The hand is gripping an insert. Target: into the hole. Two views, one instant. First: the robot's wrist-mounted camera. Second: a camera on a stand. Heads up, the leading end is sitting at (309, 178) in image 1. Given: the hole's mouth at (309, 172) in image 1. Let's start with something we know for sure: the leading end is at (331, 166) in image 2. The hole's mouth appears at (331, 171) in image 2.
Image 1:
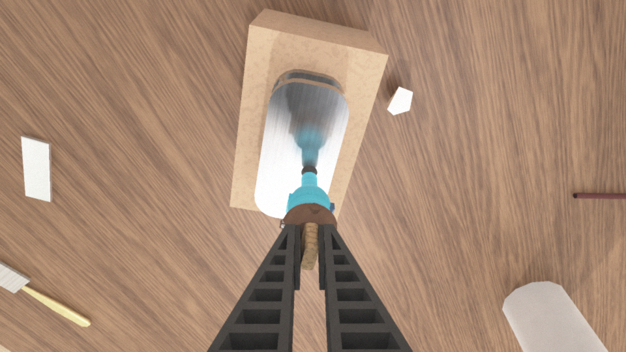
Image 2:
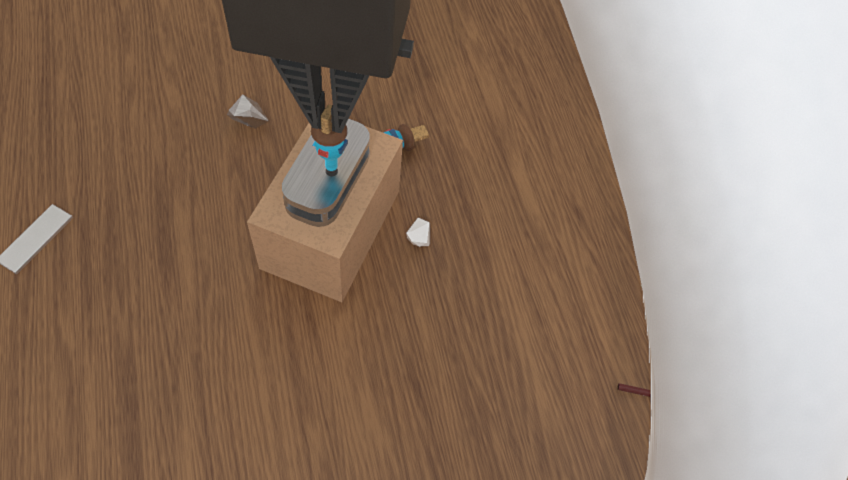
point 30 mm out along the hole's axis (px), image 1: (309, 206)
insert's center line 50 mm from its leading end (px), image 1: (309, 245)
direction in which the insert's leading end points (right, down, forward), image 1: [0.00, -0.53, 0.85]
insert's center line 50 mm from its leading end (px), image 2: (328, 119)
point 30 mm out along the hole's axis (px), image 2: (330, 144)
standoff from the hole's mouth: 6 mm
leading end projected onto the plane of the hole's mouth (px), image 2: (331, 171)
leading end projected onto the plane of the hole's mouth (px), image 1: (309, 172)
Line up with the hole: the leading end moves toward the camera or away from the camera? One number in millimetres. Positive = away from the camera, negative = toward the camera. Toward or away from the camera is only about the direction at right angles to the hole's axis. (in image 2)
0
